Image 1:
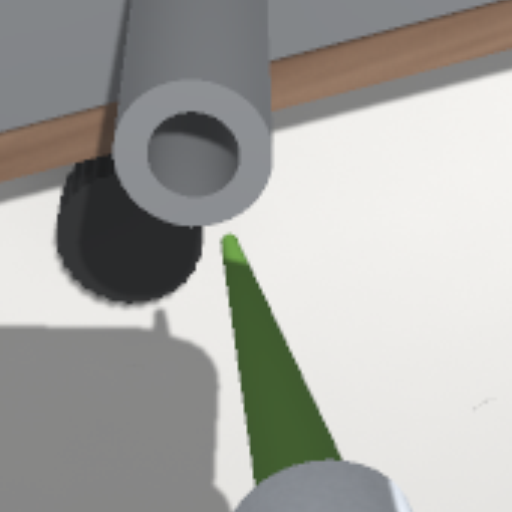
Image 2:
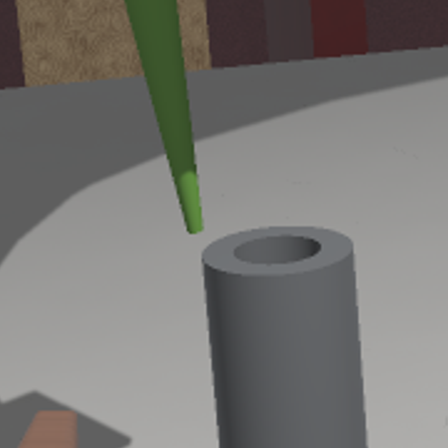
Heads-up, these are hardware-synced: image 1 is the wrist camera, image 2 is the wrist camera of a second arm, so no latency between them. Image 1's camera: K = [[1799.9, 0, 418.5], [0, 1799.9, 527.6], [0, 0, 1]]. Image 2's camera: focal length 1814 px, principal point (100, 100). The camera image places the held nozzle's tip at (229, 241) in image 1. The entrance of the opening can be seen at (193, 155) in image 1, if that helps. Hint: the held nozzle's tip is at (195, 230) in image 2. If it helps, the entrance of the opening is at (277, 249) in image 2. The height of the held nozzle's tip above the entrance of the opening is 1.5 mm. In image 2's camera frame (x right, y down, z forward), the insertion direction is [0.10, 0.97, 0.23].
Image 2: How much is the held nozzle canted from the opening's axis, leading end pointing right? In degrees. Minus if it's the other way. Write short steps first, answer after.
Leading end at (195, 230)
20 mm back along its center line: (162, 62)
If it were straight, that would be at (179, 55)
The difference has a component of 16.5 px left
At about 9.25 px/mm, that's 16.5 / 9.25 = 1.8 mm
Its tail end leans asin(1.8 / 20) = 5° that way, so its leading end points right
Answer: 5

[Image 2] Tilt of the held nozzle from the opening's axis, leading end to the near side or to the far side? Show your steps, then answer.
If it were straight, the held nozzle would be seen about 72° from end-on
It's seen about 66° from end-on
Its tail end leans 72 - 66 = 6° to the near side, so its leading end points to the far side
Answer: far side

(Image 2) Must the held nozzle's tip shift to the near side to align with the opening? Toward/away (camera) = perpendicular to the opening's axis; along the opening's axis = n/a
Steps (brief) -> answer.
Image 2: leading end at (195, 230), opening at (277, 249)
Image 1: leading end at (229, 241), opening at (193, 155)
Let g be the gap along the axis, d the offset away from image 2's camera, and s the offset to the right in image 2
s ≈ -8.7 mm
In image 2 it looks 2.8 mm out along the axis: 0.95 g + 0.32 d + 0.01 s = 2.8
In image 1 it looks 4.1 mm across the axis (right is positive): -0.62 d - 0.79 s = 4.1
Solving: g = 1.5 mm, d = 4.5 mm
Answer: yes
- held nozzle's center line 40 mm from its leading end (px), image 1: (290, 445)
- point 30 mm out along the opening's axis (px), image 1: (187, 300)
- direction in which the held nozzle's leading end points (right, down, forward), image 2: [0.19, 0.92, 0.33]
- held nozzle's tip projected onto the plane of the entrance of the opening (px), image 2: (196, 243)
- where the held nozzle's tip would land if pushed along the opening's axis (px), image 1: (229, 234)

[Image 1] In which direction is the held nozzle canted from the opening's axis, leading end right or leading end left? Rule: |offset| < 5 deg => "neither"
left

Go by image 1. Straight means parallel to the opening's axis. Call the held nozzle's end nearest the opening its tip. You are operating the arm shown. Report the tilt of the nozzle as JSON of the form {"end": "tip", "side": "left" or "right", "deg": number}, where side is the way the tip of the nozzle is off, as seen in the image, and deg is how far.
{"end": "tip", "side": "left", "deg": 8}
